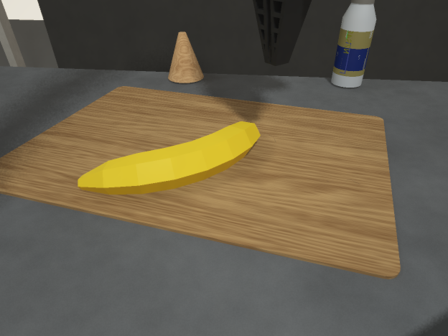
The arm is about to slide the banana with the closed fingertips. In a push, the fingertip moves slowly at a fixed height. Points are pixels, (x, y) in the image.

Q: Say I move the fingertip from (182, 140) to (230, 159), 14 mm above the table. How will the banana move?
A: It slides, and turns clockwise by about 20° (seen from above).
